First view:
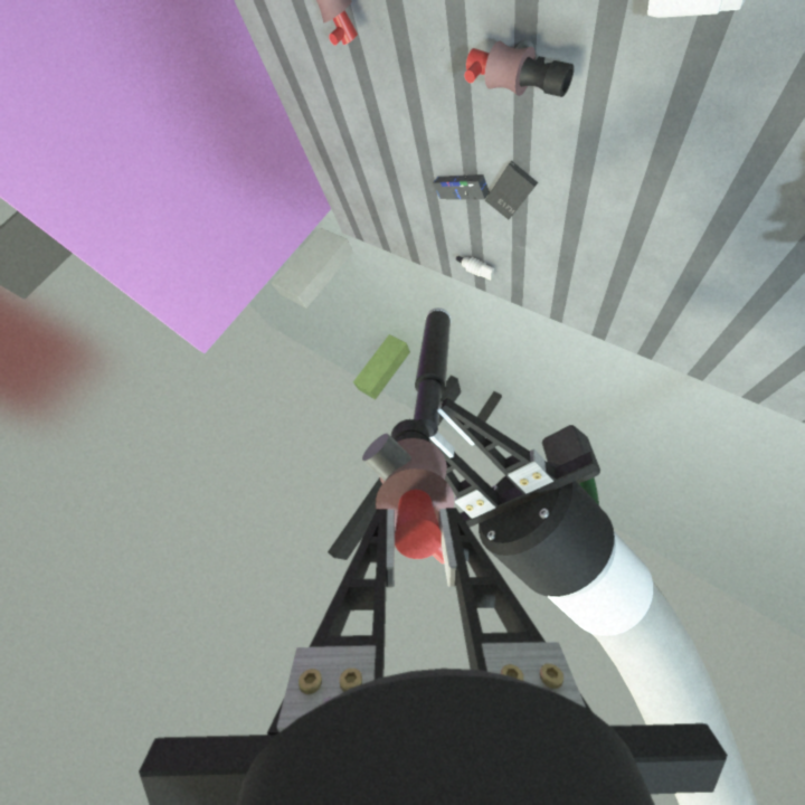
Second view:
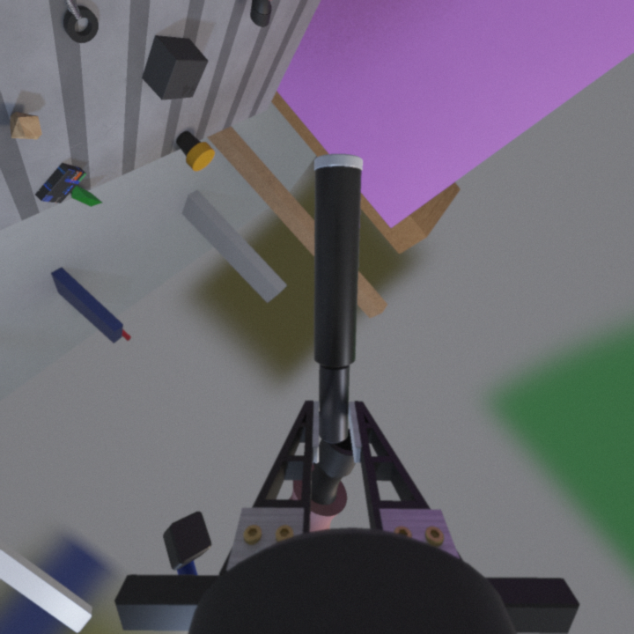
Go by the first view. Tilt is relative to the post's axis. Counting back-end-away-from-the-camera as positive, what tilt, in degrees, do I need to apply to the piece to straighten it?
20 degrees
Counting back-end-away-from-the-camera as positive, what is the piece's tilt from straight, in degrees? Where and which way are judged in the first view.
-20 degrees
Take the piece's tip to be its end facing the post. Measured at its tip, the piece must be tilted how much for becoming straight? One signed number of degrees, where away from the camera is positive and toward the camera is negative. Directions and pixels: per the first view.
-20°
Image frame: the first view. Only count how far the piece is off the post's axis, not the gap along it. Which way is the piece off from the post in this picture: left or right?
left
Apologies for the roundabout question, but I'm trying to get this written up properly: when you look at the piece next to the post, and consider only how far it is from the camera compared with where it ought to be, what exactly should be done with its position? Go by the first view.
Move it closer to the camera
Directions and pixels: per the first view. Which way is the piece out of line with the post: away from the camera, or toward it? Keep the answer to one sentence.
It is out of line away from the camera.
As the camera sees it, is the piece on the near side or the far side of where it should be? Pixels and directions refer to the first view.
the far side
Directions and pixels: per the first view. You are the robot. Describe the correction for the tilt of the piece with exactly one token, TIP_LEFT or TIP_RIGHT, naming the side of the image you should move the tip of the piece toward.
TIP_RIGHT
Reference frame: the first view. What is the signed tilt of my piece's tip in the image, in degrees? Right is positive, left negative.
-6°
